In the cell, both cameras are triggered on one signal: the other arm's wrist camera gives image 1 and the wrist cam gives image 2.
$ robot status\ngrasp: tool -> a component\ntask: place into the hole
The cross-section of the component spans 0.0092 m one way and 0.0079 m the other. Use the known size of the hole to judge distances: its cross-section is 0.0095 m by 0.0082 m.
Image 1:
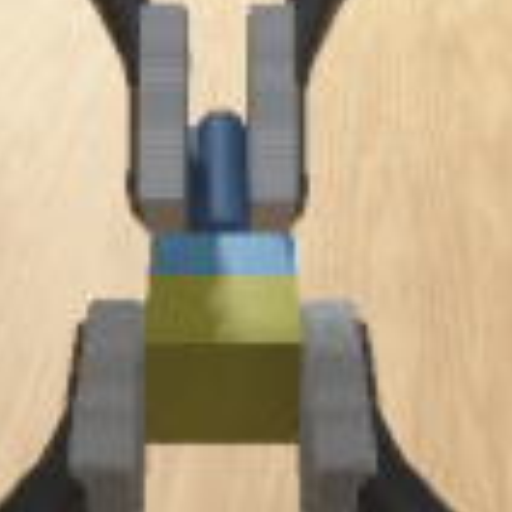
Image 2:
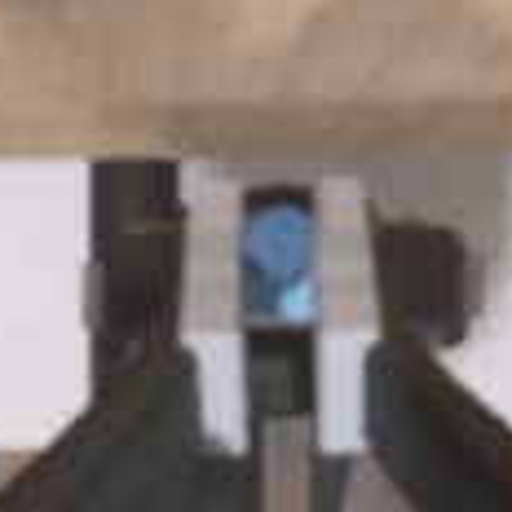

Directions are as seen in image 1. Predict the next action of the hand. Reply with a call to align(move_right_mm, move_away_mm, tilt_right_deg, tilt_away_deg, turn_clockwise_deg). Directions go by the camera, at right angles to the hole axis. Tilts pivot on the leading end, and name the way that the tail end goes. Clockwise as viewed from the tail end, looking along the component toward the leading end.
align(0.0, 0.1, 0, 0, 0)
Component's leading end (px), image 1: [222, 243]
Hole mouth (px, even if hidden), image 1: [222, 283]
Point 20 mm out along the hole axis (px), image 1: [222, 206]
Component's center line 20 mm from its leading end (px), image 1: [221, 172]
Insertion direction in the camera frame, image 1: [0.00, 0.46, -0.89]
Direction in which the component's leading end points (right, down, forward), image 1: [0.00, 0.46, -0.89]
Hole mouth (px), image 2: [283, 264]
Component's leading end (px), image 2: [283, 260]
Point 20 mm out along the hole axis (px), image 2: [283, 254]
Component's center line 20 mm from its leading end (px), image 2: [283, 249]
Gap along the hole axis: 10 mm
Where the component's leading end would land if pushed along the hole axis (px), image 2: [283, 264]
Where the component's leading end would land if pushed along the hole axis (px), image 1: [222, 283]
